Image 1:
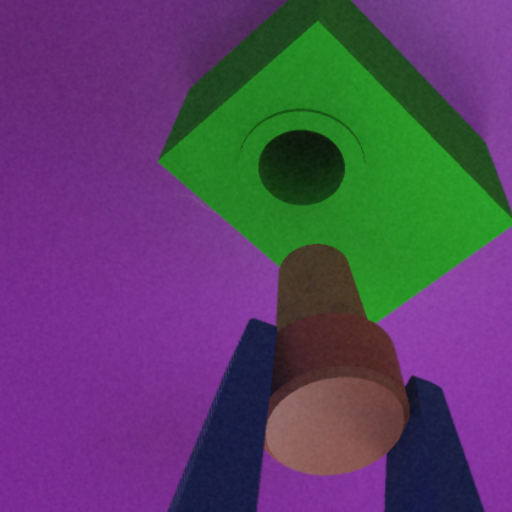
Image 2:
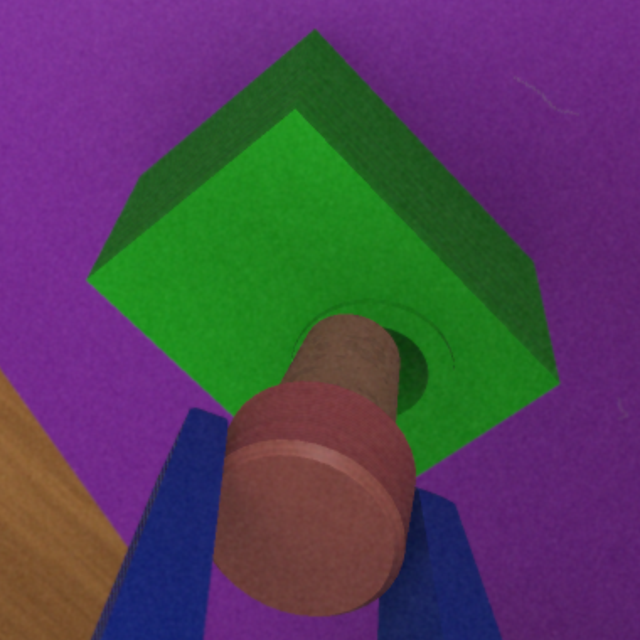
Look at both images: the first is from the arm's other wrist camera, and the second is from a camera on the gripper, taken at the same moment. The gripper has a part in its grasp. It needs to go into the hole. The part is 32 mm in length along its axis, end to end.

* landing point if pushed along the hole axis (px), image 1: [316, 226]
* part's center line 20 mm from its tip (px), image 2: [320, 458]
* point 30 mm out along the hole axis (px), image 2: [364, 533]
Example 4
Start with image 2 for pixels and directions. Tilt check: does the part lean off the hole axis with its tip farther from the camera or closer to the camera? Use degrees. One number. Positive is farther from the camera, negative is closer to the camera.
3
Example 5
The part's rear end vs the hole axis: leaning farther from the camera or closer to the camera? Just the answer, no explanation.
closer
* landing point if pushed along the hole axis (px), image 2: [355, 296]
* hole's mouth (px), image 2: [372, 373]
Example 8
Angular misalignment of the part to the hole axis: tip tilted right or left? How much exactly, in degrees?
7 degrees right
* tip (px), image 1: [314, 272]
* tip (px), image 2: [350, 357]
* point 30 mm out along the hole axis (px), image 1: [292, 269]
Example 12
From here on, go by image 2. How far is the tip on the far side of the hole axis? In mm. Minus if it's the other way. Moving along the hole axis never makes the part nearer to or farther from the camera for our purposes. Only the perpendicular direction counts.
-12.7
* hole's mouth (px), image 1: [301, 168]
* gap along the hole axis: 14.0 mm
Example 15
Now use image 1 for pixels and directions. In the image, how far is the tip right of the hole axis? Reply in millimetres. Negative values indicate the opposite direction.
3.5
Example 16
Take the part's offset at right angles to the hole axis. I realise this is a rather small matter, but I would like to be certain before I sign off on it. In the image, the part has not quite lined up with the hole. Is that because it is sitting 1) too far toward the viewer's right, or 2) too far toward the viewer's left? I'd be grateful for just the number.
1
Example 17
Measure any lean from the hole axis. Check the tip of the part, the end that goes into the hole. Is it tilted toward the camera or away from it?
Toward the camera
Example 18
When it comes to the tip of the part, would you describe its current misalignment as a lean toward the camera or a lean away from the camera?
Toward
